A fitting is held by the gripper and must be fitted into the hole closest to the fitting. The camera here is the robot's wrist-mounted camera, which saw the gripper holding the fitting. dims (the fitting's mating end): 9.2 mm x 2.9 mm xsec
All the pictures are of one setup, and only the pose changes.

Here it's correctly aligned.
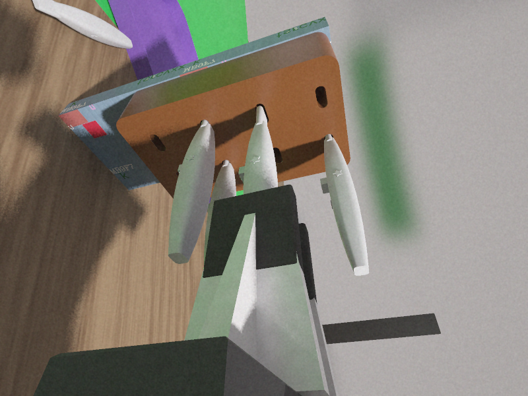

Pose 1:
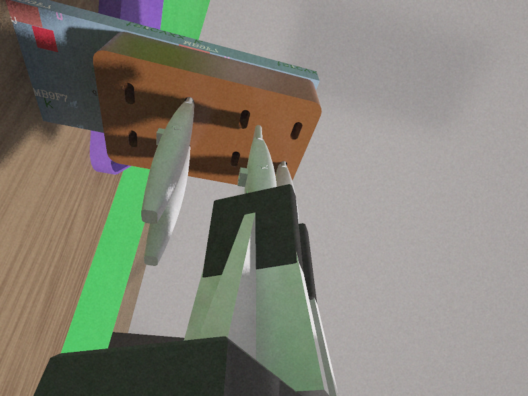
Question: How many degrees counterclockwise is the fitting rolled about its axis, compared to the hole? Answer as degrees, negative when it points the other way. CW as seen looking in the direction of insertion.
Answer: +2

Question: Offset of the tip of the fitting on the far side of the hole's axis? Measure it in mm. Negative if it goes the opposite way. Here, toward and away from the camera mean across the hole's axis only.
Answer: +1.3

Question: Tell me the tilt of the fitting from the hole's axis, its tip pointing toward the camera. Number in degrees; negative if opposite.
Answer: -7

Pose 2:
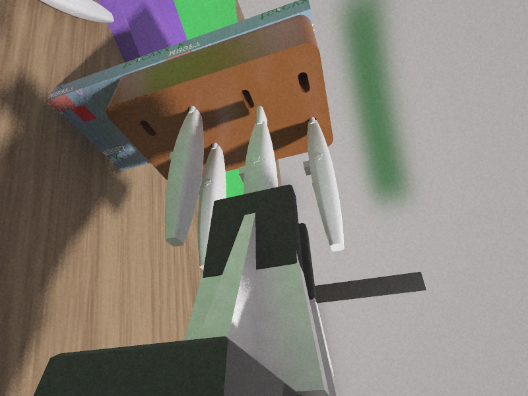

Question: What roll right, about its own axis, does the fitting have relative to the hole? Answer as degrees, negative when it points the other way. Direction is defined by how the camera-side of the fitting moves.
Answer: 0

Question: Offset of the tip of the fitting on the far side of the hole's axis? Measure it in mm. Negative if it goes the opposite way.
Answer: +0.7

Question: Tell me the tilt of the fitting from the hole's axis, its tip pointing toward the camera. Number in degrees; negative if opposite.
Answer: -7

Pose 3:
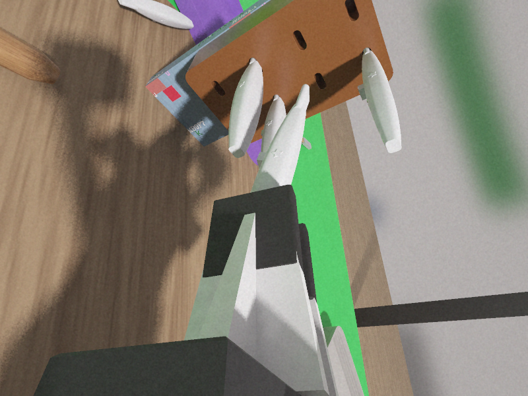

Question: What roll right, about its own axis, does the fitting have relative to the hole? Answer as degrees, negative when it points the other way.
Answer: +26

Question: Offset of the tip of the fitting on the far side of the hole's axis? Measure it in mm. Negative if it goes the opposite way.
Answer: +1.7

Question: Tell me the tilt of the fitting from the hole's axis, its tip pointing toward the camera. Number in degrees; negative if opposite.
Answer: +7

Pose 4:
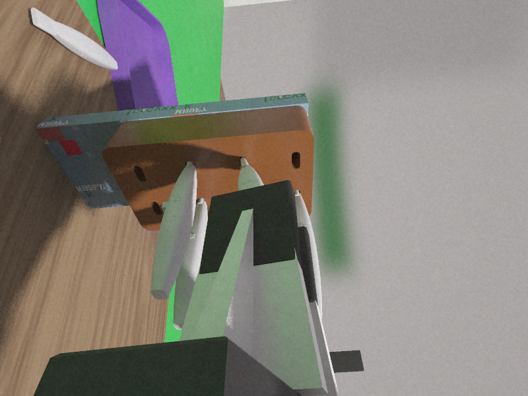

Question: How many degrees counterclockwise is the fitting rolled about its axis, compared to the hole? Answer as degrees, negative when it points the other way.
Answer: +19

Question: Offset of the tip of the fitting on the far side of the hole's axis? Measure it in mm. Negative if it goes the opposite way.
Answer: -1.6

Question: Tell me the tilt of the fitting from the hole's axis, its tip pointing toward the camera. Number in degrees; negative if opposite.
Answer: -20

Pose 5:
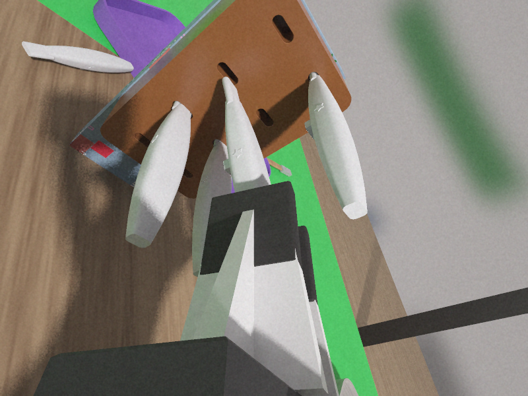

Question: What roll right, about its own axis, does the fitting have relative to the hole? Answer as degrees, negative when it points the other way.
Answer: +11

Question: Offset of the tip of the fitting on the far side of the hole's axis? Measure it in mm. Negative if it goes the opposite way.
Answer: +2.9

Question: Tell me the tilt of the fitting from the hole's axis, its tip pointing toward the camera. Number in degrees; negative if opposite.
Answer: +12
